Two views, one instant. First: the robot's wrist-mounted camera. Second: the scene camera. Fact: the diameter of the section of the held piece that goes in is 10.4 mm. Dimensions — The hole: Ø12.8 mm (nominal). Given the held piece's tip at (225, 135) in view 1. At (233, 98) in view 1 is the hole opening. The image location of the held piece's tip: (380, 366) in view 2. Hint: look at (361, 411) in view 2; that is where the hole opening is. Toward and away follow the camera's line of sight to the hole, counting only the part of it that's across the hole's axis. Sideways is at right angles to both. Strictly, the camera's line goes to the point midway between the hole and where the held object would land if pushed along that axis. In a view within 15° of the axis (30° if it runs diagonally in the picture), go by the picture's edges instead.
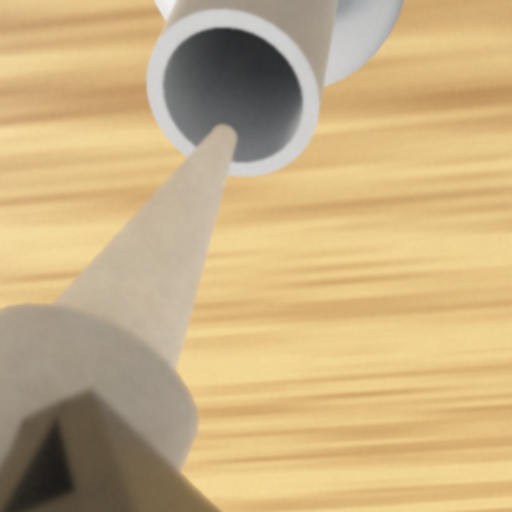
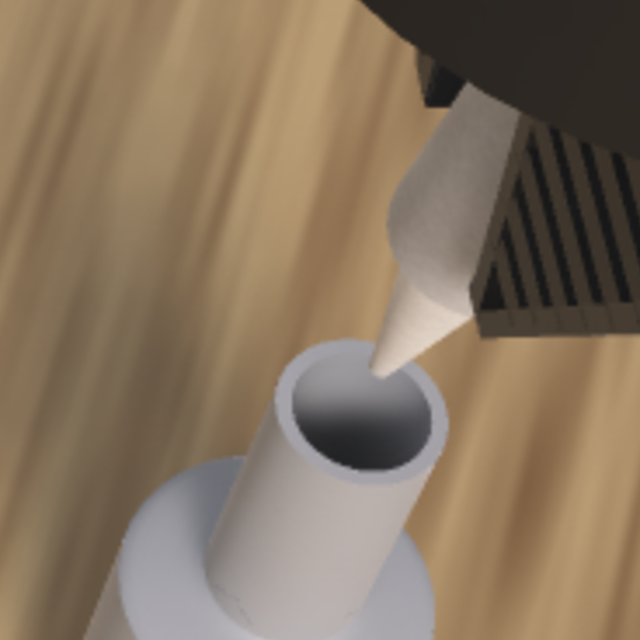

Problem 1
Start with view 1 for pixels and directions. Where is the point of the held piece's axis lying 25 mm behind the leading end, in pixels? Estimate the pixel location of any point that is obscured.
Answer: (117, 334)
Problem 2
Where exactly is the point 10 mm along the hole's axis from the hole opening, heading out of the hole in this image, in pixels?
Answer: (216, 154)
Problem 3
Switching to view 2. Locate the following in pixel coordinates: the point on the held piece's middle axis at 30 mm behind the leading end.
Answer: (477, 235)
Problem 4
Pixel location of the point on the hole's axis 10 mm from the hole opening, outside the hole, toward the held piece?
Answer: (389, 353)
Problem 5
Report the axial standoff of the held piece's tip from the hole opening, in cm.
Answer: 0.72 cm
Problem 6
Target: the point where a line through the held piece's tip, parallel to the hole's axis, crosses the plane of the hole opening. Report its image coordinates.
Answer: (360, 408)
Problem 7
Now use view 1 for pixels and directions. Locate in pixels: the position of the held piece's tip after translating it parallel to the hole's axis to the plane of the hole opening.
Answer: (236, 96)
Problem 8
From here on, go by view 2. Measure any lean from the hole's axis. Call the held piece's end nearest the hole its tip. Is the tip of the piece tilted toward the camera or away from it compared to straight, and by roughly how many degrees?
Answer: Away from the camera, 10°
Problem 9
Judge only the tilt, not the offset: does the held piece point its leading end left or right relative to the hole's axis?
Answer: left
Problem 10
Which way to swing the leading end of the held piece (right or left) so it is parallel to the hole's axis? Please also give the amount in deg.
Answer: right, 5°
